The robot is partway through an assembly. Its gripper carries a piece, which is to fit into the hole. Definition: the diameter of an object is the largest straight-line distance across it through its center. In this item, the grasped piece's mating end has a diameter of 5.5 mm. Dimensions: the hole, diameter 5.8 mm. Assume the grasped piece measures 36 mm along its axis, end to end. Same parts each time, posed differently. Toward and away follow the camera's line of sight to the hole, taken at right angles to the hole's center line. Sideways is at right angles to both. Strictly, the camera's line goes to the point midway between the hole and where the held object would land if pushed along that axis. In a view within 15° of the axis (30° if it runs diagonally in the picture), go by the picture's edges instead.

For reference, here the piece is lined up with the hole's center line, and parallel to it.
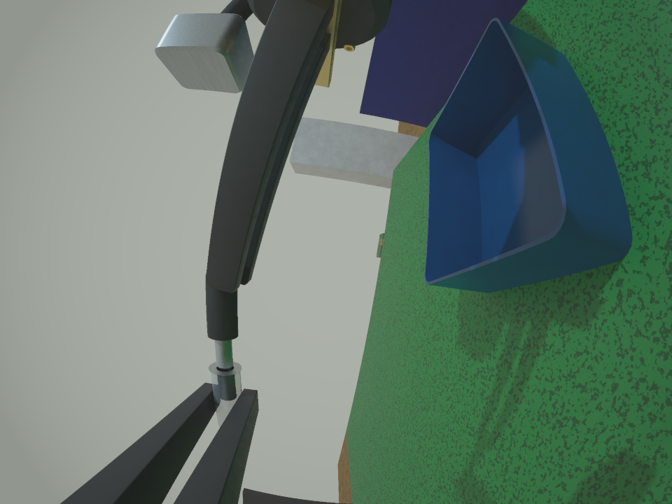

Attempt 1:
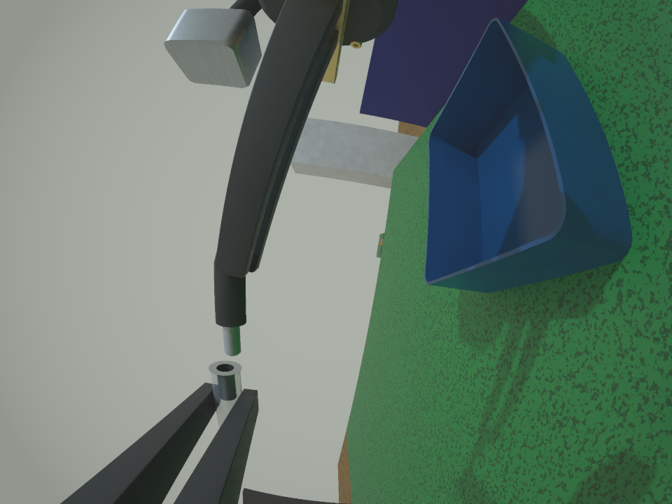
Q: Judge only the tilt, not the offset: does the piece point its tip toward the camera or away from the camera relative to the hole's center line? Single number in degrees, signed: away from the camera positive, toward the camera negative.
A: +2
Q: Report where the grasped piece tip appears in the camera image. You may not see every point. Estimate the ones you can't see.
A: [233, 353]
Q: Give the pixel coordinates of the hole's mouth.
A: [225, 367]

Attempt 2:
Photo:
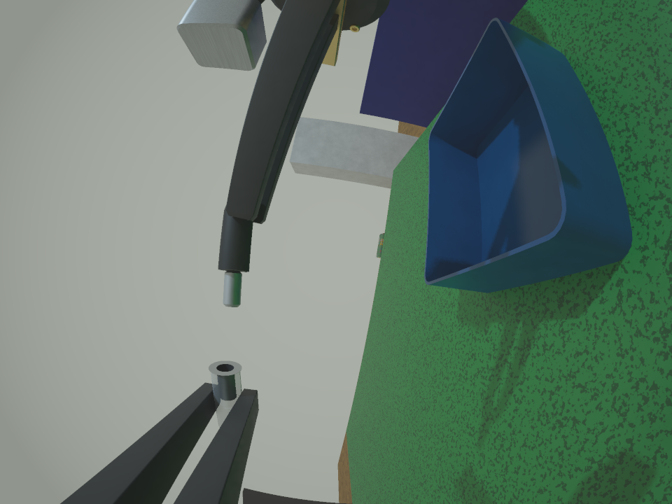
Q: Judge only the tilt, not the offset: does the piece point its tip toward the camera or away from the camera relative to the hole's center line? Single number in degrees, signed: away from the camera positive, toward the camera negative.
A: -10
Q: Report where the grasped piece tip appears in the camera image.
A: [231, 306]
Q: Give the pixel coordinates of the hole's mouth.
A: [225, 367]
